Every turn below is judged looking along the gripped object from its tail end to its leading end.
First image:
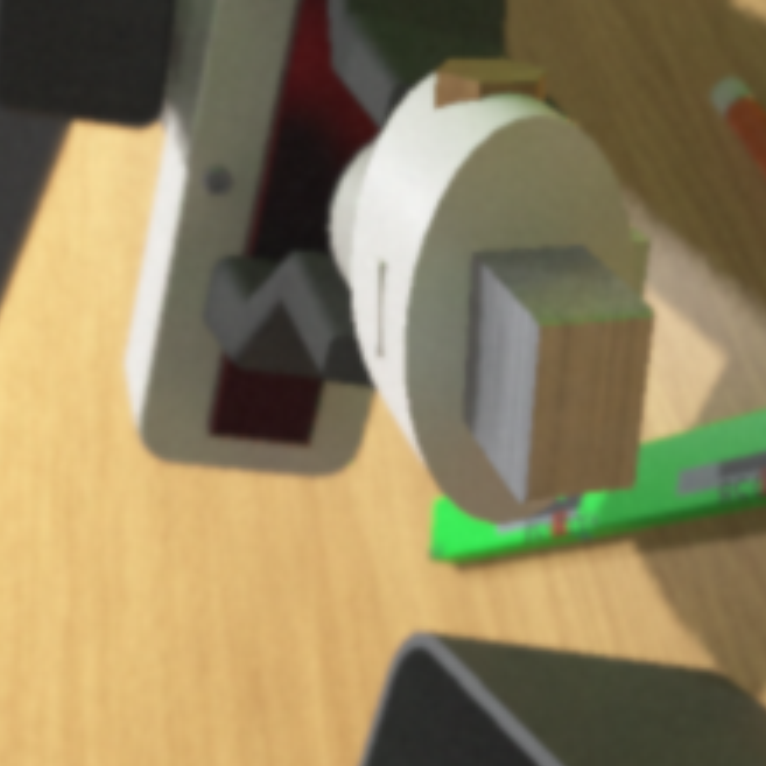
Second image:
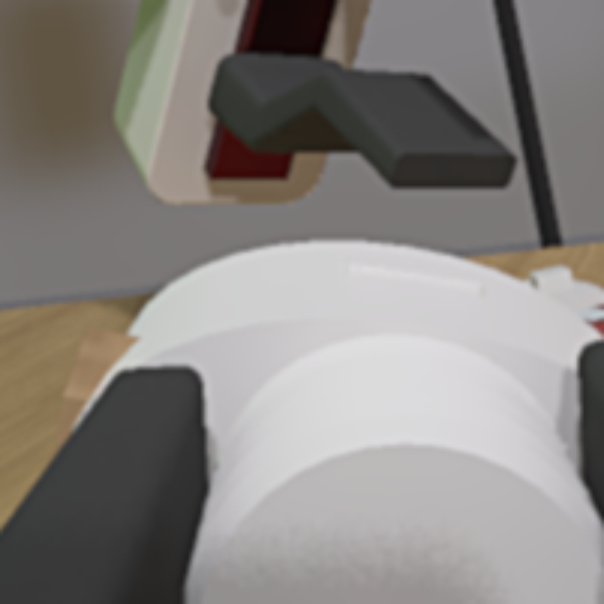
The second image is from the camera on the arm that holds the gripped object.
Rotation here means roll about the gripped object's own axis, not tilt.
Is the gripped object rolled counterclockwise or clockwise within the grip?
Clockwise
